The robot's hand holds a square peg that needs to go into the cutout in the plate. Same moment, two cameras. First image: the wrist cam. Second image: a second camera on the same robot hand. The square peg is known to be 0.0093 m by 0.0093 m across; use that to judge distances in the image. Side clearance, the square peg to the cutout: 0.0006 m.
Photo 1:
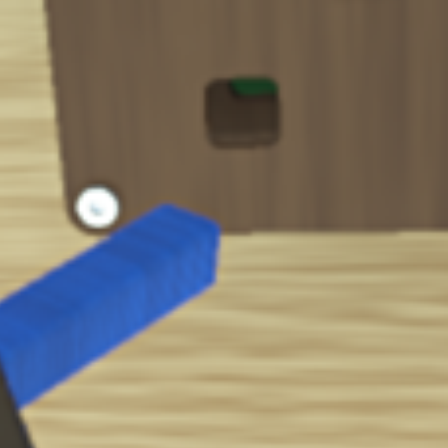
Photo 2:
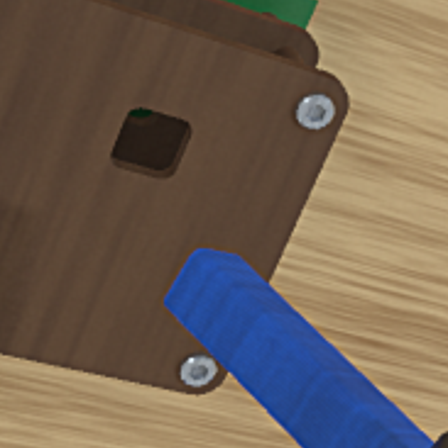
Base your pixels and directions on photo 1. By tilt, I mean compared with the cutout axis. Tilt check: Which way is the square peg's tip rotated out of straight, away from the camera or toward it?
The tip is rotated 11.2° toward the camera.
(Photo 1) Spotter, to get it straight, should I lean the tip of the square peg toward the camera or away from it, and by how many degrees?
Away from the camera, 11.2°
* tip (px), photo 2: (202, 281)
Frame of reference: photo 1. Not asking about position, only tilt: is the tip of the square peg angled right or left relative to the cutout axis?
right
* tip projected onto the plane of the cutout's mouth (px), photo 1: (242, 118)
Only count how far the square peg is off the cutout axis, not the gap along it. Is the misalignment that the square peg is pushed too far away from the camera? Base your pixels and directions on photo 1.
Yes
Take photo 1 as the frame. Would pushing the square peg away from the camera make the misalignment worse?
Yes
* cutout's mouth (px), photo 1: (242, 113)
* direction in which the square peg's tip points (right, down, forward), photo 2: [-0.64, -0.52, 0.56]
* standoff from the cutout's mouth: 4.33 cm
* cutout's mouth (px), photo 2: (151, 143)
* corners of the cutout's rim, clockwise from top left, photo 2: (130, 103), (196, 123), (171, 182), (106, 164)
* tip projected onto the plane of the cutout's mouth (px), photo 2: (153, 139)
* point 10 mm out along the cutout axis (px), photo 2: (161, 172)
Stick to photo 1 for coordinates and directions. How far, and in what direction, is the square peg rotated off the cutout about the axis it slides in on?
9.5 degrees clockwise
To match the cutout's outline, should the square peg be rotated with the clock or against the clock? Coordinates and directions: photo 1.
against
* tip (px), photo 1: (186, 245)
